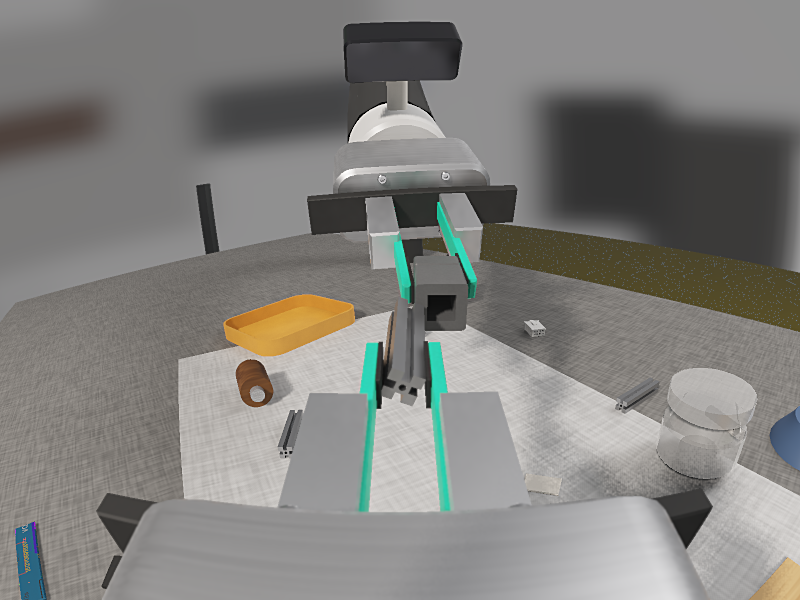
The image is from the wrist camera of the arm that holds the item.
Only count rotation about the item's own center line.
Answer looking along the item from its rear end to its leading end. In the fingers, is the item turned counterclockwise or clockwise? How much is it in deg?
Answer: 22 deg clockwise
